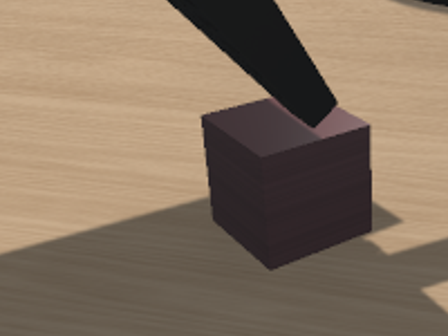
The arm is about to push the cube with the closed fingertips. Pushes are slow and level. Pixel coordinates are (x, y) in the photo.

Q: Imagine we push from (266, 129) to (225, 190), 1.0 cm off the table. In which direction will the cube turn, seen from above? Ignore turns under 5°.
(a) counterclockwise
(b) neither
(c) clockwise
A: a
